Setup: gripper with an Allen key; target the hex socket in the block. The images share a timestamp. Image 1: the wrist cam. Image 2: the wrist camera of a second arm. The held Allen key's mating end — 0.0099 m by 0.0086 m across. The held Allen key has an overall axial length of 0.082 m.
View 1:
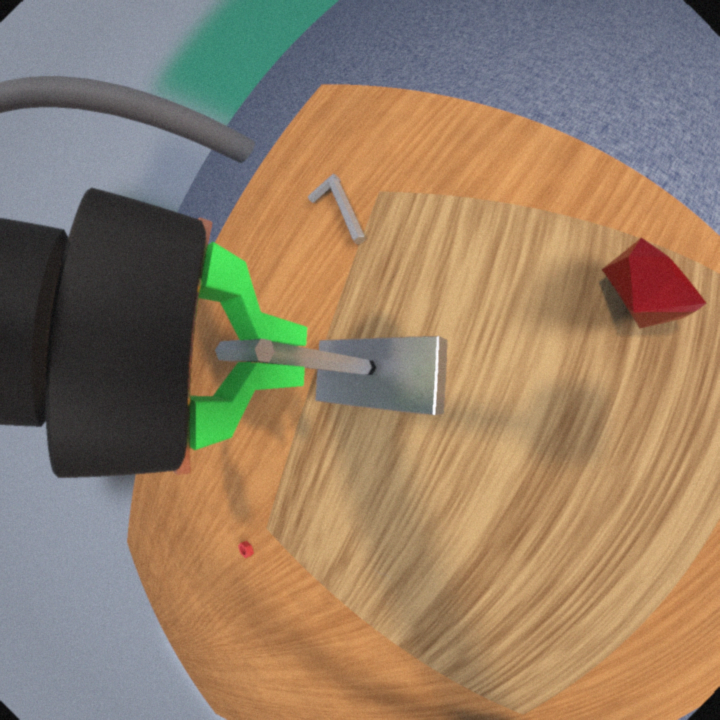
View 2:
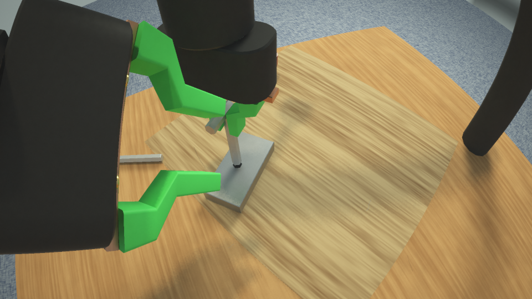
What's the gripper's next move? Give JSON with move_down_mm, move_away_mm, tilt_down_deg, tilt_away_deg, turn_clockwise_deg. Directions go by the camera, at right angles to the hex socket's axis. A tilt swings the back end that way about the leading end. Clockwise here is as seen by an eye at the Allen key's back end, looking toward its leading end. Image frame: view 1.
{"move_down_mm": -0.1, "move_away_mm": 0.1, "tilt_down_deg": 1, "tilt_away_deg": 1, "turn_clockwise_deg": 0}
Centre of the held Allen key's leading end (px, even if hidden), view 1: [364, 367]
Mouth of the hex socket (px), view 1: [369, 367]
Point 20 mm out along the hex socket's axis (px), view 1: [348, 365]
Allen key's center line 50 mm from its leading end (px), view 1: [304, 357]
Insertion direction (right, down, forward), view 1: [0.60, 0.09, 0.80]
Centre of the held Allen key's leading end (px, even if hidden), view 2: [236, 162]
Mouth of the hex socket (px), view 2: [237, 164]
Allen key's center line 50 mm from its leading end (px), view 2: [230, 129]
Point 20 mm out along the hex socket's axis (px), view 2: [235, 153]
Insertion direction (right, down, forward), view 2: [0.03, 0.60, 0.80]
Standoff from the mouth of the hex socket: 0.46 cm
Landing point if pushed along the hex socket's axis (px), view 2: [237, 164]
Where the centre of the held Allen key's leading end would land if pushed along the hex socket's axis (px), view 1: [369, 367]
